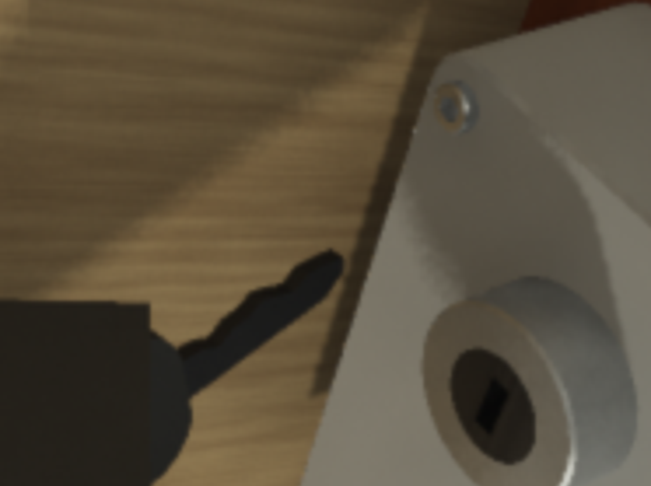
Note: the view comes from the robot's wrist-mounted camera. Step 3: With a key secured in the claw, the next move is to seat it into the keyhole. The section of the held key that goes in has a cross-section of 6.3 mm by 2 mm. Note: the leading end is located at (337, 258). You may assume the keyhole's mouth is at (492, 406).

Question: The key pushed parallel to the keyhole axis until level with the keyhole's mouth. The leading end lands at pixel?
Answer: (355, 252)

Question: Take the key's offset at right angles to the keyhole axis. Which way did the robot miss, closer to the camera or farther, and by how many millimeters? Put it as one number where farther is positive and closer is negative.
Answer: +12 mm

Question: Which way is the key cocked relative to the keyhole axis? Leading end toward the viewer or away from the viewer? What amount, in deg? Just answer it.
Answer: 6.4° toward

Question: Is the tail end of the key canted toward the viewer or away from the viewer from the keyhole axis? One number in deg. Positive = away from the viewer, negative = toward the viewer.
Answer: 6.4

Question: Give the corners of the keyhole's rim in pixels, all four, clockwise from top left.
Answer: (493, 375), (510, 393), (490, 436), (474, 419)

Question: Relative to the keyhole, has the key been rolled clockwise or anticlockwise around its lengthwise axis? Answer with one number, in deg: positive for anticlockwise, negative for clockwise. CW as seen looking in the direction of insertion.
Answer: 8.8

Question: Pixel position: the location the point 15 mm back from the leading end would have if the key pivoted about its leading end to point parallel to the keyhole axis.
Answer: (222, 299)

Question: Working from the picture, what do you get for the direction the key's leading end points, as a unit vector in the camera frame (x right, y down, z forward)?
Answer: [0.75, -0.53, 0.39]

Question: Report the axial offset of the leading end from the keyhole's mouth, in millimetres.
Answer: 2

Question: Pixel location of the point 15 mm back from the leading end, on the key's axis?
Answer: (233, 335)

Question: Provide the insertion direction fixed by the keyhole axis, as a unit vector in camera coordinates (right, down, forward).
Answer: [0.83, -0.28, 0.48]

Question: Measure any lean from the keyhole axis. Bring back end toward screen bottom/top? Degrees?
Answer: Toward screen top, 14.5°

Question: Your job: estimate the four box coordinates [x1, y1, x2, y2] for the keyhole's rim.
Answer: [474, 375, 510, 436]
